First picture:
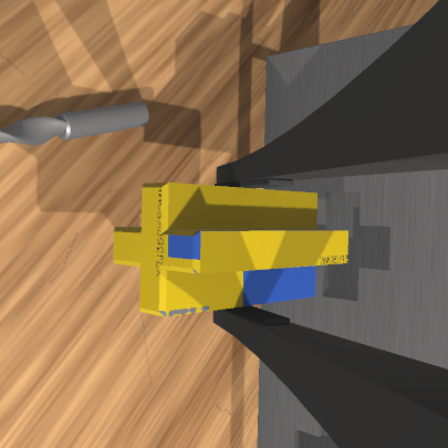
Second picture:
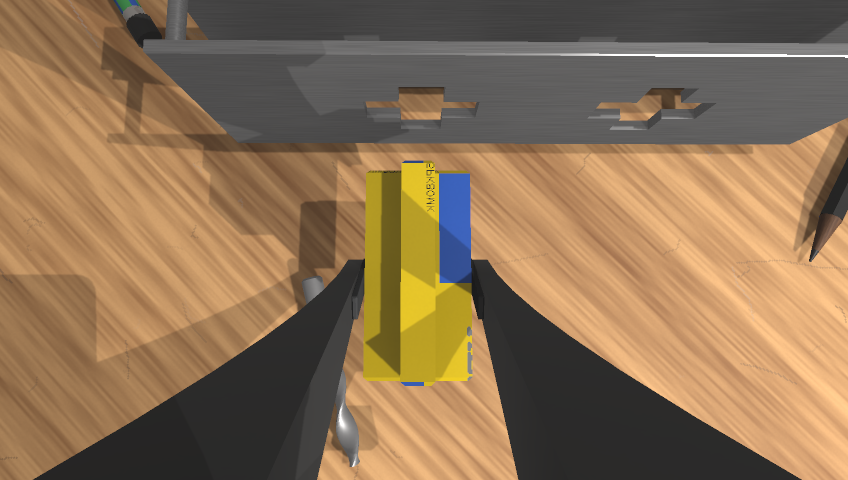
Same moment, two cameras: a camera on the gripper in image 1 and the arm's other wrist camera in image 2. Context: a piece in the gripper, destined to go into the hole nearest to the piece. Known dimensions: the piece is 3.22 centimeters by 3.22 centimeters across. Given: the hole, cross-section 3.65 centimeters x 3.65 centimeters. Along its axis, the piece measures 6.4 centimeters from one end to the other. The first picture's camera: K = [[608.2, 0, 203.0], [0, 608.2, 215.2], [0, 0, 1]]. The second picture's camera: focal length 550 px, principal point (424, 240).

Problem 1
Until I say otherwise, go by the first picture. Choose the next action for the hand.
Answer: It's lined up and straight, so guide it straight in.
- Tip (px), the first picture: (305, 244)
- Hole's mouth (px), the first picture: (340, 245)
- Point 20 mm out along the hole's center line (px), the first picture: (306, 246)
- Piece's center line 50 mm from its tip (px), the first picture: (192, 247)
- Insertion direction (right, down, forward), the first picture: [0.71, 0.02, 0.70]
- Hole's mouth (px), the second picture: (421, 110)
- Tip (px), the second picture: (418, 173)
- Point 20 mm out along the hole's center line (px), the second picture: (421, 169)
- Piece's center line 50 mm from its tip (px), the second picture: (417, 332)
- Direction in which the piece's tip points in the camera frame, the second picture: [0.00, -0.99, 0.14]
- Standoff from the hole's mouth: 21.4 mm
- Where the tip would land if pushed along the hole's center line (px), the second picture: (418, 109)
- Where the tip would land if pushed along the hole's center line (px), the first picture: (342, 242)
